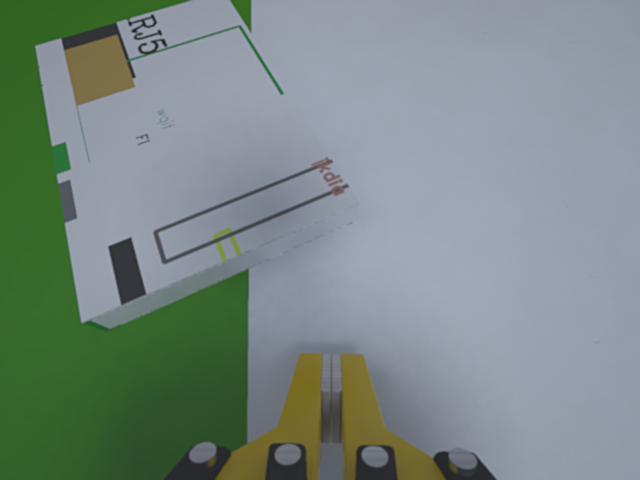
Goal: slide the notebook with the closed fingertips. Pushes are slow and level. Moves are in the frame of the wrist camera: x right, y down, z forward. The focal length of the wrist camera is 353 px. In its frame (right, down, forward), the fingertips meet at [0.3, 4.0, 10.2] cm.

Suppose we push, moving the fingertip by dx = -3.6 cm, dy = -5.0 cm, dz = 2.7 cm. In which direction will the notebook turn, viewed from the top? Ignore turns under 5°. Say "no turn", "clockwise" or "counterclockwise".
no turn
